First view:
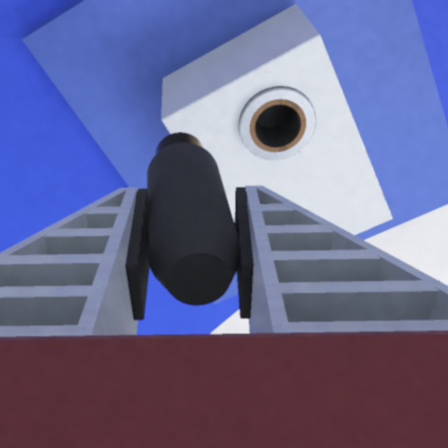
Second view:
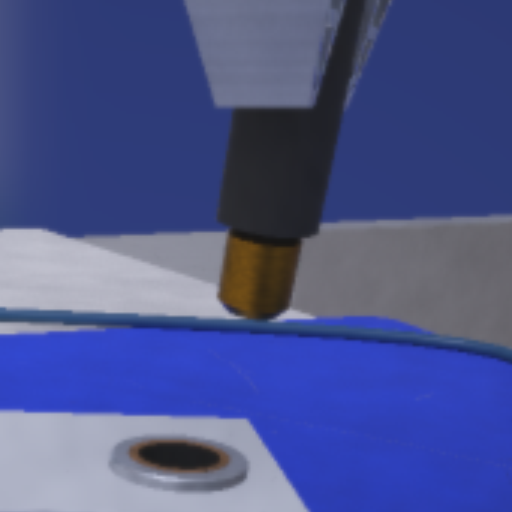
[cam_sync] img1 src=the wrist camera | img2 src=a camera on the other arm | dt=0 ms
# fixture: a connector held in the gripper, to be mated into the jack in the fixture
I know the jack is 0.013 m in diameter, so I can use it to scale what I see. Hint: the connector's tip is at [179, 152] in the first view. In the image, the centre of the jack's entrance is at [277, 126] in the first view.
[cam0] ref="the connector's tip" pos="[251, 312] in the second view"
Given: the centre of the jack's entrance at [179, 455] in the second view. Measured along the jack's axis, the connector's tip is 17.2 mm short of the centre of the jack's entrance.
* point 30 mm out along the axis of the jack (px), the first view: [298, 180]
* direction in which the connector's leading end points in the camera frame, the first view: [-0.09, -0.53, 0.84]
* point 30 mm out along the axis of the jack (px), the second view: [199, 252]
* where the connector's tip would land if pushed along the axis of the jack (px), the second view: [239, 413]
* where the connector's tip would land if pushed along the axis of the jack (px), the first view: [178, 124]
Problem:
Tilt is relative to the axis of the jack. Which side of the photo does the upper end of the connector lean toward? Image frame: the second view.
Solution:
The right.
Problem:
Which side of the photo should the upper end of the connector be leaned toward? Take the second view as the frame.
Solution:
The left.
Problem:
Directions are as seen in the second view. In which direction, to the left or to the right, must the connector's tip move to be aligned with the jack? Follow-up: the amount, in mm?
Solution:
left, 9.0 mm
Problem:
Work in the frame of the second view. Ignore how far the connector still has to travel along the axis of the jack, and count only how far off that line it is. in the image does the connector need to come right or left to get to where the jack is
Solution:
left
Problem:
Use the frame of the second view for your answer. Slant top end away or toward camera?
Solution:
away
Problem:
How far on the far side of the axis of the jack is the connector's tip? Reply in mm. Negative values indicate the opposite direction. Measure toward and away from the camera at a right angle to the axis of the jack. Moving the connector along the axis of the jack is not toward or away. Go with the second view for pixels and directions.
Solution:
26.1
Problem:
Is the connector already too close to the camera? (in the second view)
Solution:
No
